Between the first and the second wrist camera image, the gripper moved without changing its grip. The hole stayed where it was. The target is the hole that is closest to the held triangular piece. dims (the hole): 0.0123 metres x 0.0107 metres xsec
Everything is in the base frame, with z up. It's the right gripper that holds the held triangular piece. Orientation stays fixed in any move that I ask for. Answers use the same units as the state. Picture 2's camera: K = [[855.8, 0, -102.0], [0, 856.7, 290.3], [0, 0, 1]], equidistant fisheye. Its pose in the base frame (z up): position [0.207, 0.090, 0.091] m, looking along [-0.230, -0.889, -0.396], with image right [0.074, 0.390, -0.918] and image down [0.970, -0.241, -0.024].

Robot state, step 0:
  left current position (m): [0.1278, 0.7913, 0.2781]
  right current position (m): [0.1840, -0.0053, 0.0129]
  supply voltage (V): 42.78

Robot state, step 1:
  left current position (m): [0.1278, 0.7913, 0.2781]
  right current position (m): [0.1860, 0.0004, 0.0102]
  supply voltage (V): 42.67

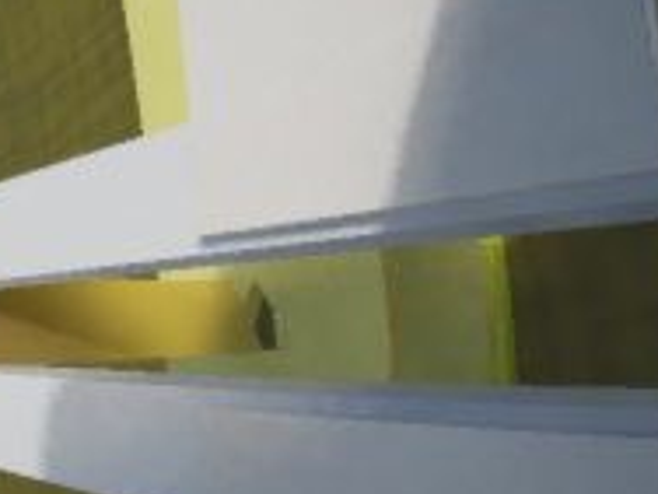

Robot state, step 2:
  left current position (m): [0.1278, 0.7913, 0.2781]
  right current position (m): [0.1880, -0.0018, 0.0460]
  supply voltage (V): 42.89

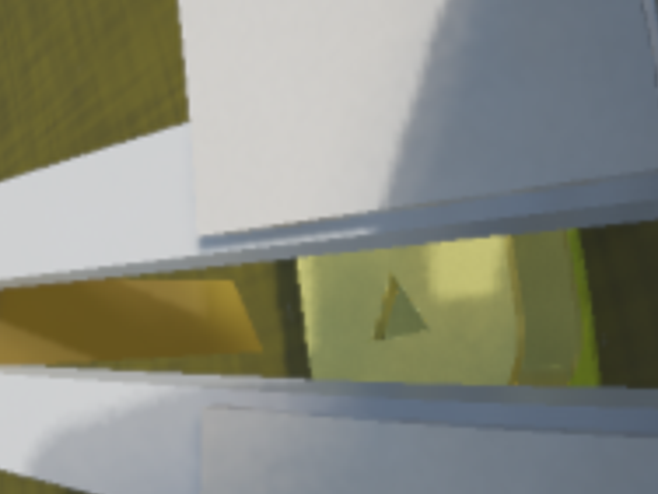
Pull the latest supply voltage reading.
42.89 V
